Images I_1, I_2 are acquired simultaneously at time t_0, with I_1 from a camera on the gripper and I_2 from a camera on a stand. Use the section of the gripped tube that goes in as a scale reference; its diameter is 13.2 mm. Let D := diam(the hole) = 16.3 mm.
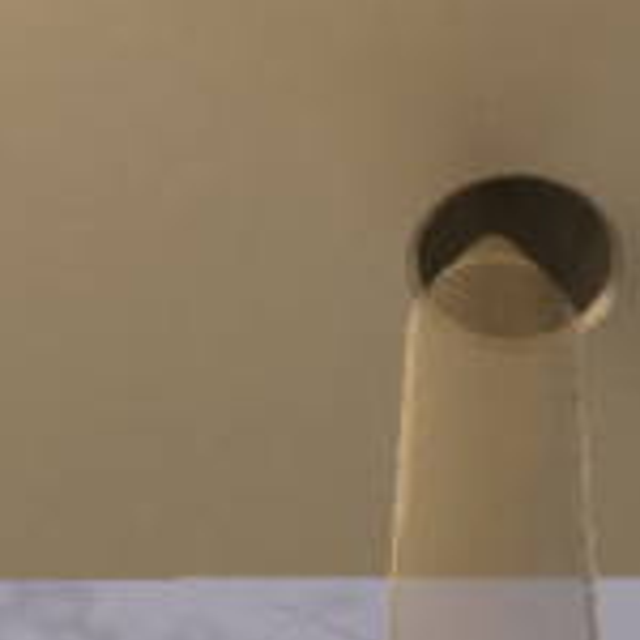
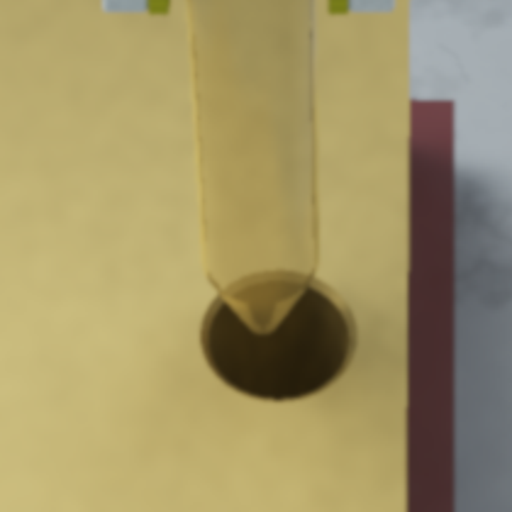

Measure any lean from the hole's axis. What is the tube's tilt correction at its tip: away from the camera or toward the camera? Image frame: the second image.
The tip needs 4.3° away from the camera.

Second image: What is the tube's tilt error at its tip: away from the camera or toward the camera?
The tip is off by 4.3° toward the camera.

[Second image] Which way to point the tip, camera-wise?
Away from the camera.

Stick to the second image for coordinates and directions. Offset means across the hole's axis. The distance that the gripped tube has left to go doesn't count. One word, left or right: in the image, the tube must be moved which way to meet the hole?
right

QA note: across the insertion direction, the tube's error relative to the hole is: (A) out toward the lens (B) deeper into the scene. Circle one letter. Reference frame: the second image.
B
